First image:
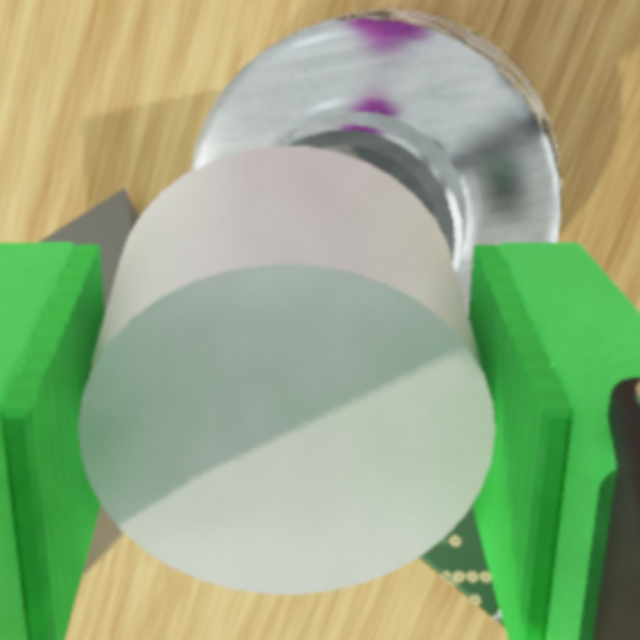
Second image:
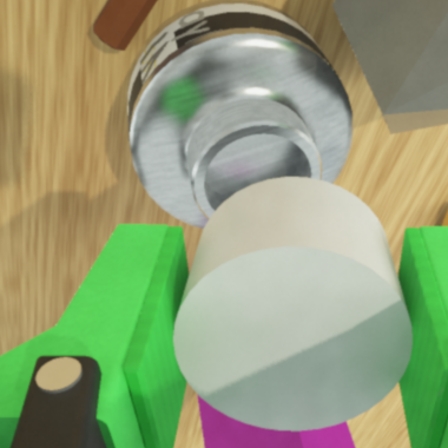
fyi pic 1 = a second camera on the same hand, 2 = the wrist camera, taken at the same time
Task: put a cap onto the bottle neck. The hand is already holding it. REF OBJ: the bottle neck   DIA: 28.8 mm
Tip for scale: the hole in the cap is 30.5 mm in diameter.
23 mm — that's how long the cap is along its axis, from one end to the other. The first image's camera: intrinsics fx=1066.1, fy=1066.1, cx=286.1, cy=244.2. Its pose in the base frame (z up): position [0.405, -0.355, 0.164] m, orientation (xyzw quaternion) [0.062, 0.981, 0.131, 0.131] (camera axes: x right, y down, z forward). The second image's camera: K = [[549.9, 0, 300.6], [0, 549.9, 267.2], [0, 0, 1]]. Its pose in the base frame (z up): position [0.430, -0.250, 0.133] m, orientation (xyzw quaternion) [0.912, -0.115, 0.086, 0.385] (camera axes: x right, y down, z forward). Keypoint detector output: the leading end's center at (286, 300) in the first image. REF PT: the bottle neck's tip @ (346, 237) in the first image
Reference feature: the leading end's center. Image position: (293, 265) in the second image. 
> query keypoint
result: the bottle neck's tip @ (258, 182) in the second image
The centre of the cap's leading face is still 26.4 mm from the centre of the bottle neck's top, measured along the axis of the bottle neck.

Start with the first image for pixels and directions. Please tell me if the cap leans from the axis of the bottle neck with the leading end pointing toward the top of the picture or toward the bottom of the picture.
Up

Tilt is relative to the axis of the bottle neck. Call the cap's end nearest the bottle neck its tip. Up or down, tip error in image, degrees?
Up 12.1°

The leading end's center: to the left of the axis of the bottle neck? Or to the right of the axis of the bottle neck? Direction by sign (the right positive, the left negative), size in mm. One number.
-1.4
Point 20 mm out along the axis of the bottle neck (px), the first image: (312, 285)
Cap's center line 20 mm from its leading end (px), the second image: (293, 334)
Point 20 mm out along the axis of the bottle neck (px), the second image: (279, 242)
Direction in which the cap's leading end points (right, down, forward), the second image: [-0.01, -0.54, 0.84]
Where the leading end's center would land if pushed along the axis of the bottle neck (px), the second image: (265, 183)
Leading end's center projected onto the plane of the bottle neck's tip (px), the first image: (336, 233)

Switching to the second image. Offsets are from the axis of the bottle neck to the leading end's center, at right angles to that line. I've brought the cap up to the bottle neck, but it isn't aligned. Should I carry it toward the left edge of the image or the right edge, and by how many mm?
The left edge, 1.2 mm

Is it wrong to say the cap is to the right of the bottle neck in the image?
No
